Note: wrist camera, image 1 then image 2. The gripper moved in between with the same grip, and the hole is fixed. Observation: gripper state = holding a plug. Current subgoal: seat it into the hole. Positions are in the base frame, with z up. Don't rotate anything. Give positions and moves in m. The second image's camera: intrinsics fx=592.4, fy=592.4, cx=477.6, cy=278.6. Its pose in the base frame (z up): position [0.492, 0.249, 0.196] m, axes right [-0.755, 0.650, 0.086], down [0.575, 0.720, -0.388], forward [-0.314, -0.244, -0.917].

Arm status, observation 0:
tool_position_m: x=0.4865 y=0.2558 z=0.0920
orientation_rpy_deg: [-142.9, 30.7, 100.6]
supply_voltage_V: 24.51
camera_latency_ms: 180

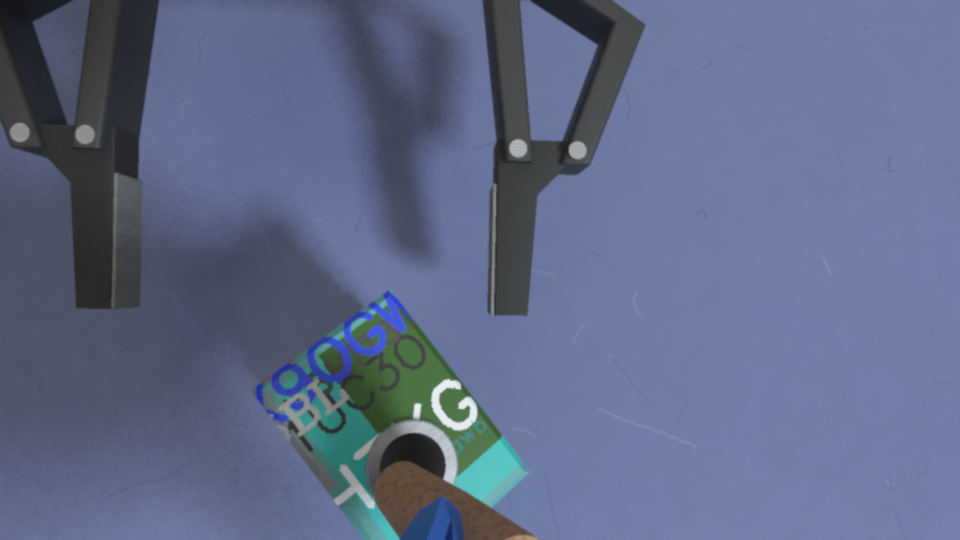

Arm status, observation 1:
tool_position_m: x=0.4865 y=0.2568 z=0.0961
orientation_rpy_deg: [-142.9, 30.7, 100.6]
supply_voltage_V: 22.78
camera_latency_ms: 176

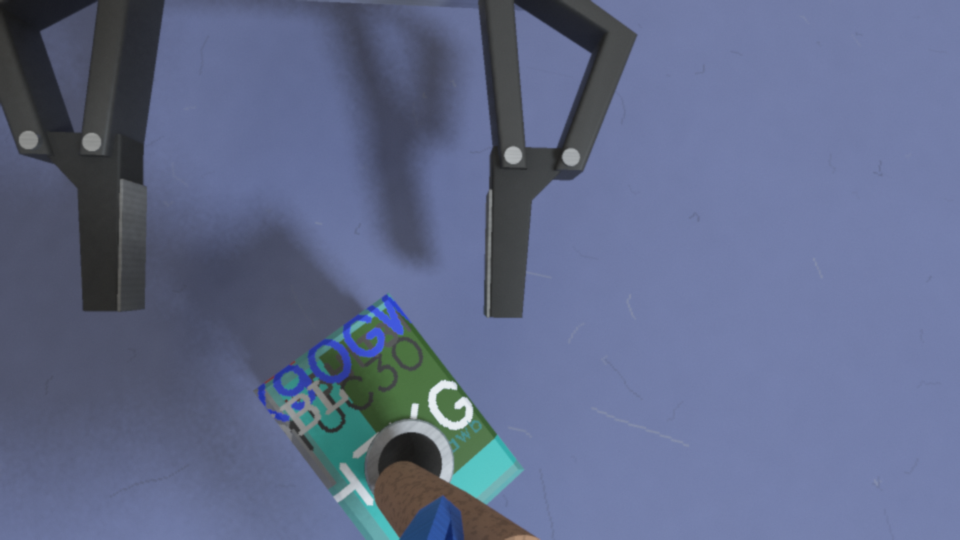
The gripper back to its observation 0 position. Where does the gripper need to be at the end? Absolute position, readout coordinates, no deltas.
x=0.4865 y=0.2558 z=0.0920
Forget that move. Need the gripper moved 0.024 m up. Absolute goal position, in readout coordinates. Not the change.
x=0.4865 y=0.2568 z=0.1201
